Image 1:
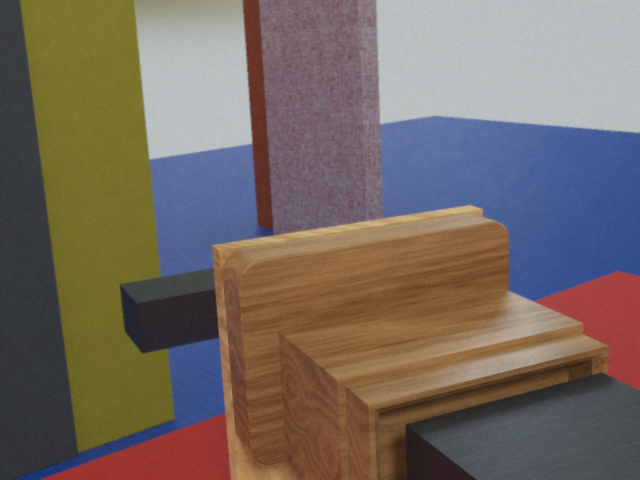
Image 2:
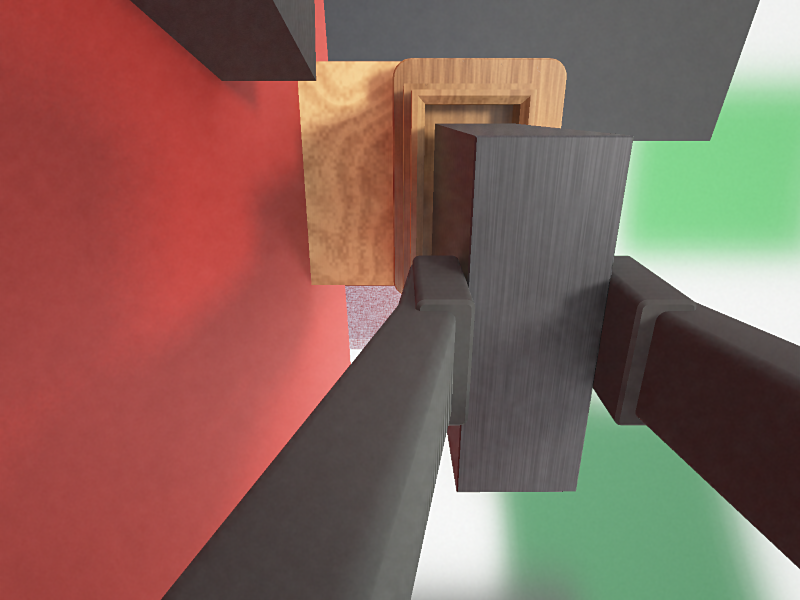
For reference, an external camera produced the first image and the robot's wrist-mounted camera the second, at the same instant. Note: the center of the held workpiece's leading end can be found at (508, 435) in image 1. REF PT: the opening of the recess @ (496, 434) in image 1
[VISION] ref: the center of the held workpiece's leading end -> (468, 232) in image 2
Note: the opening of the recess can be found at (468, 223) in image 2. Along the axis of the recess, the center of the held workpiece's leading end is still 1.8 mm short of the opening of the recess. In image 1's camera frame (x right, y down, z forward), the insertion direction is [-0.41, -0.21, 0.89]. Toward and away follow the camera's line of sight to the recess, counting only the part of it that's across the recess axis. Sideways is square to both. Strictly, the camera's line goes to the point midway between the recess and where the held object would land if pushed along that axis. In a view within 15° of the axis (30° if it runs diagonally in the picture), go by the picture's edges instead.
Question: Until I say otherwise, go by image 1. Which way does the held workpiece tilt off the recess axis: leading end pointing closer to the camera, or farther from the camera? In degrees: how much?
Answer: 0°
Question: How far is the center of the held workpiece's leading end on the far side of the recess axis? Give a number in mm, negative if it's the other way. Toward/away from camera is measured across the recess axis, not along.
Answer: 1.8
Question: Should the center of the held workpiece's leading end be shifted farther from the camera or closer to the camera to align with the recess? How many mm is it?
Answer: Closer, 1.8 mm
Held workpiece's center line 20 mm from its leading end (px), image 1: (561, 470)
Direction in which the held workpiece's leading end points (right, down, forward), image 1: [-0.41, -0.20, 0.89]
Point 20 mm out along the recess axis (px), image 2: (478, 239)
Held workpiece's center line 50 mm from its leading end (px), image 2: (505, 294)
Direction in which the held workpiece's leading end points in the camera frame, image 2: [-0.01, -0.36, 0.93]
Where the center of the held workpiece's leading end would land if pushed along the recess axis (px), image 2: (467, 231)
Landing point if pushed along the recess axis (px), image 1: (504, 432)
